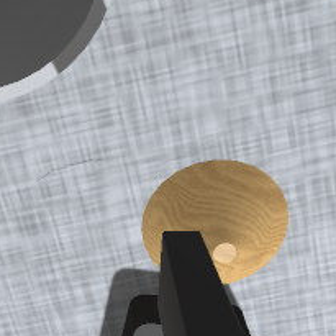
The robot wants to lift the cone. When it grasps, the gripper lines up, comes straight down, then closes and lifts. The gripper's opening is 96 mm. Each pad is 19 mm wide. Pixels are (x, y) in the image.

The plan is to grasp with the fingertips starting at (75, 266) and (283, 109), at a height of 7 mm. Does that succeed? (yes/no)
no
